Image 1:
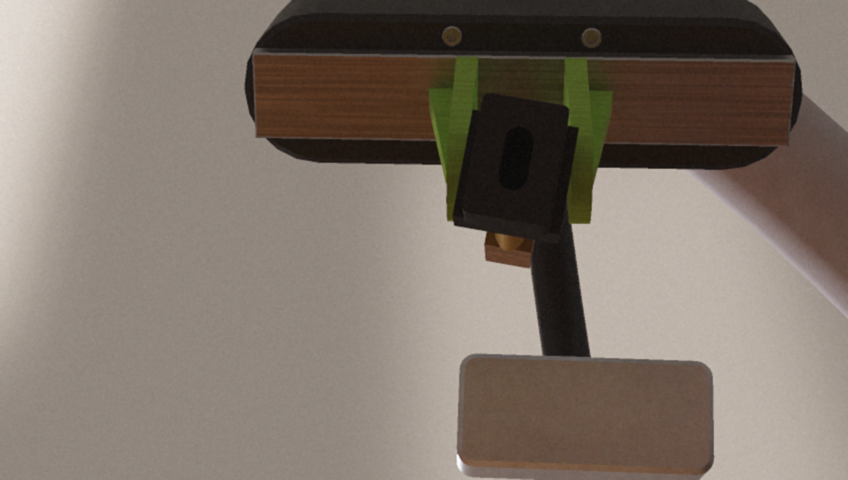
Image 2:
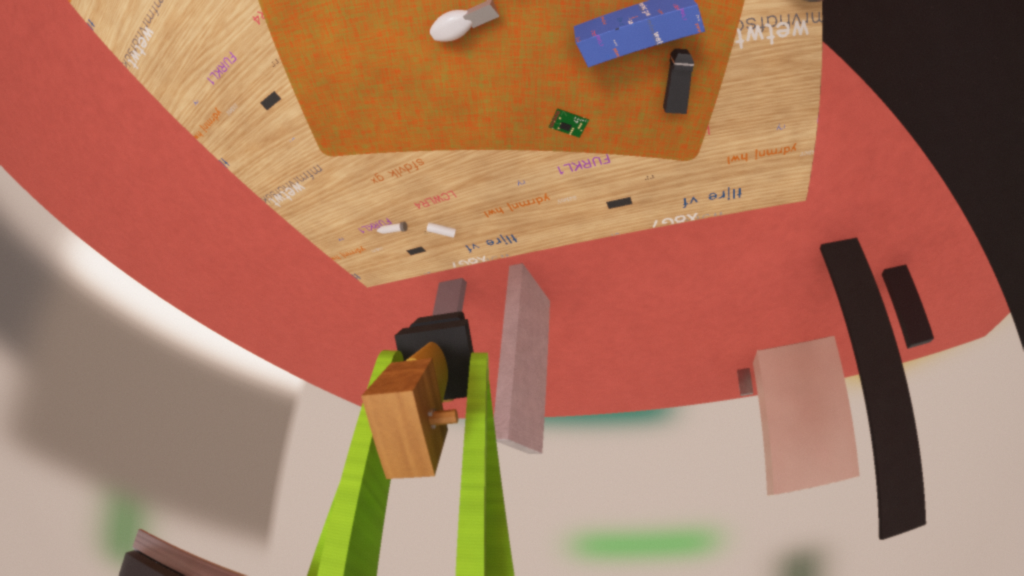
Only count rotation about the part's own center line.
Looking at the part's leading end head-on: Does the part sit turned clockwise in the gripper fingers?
yes
